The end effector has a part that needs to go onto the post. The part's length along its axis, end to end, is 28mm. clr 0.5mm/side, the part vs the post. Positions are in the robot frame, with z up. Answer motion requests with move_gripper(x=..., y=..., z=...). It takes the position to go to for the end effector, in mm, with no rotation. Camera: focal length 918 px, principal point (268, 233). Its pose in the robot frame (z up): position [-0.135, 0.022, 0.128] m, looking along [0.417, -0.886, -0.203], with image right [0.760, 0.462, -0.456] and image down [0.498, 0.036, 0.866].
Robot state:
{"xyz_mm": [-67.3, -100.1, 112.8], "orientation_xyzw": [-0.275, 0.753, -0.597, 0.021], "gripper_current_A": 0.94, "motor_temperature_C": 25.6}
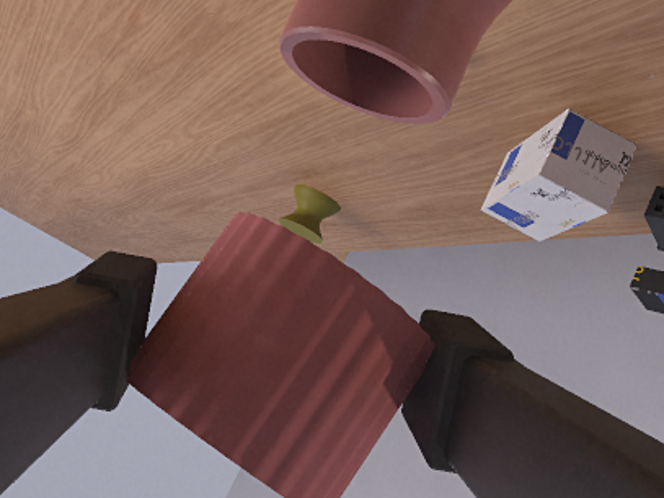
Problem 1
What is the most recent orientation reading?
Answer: [-0.275, 0.753, -0.597, 0.021]

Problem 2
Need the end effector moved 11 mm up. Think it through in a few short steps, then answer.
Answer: Now at [-67.3, -100.1, 112.8]
Move by [0.0, 0.0, 11.0]
x: -67.3 + 0.0 = -67.3
y: -100.1 + 0.0 = -100.1
z: 112.8 + 11.0 = 123.8
So: move_gripper(x=-67.3, y=-100.1, z=123.8)

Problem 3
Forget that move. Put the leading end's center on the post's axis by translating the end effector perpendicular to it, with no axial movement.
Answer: move_gripper(x=-71.3, y=-109.7, z=113.1)
